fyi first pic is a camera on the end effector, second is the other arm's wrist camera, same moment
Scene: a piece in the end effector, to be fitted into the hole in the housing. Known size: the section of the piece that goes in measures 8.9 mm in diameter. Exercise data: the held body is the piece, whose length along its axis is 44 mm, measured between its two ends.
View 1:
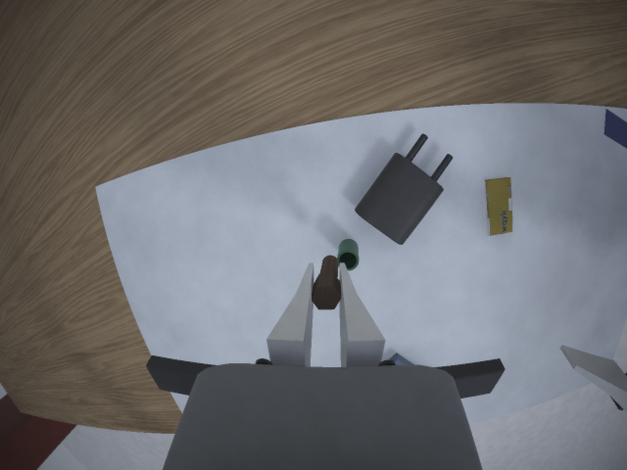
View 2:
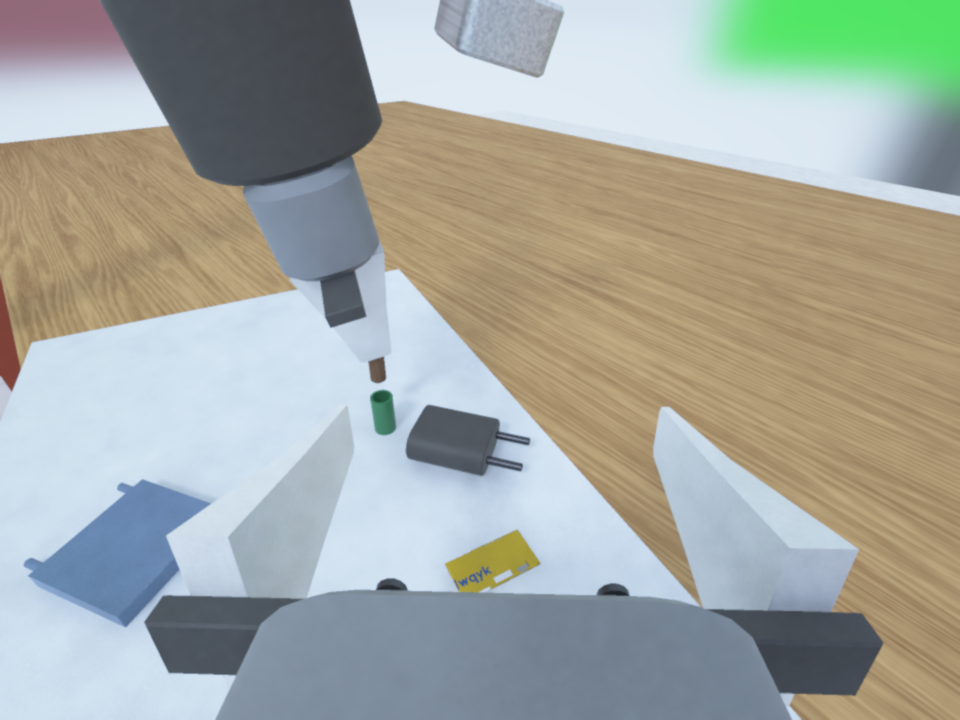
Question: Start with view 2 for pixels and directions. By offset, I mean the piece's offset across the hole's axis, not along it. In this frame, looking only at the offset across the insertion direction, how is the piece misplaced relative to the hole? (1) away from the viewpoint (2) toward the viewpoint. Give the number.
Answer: 1
